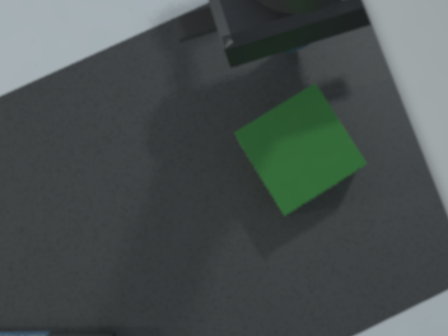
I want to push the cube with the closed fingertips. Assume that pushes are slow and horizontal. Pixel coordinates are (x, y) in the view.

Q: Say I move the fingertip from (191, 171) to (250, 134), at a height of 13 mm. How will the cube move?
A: It slides, and turns clockwise by about 25° (seen from above).
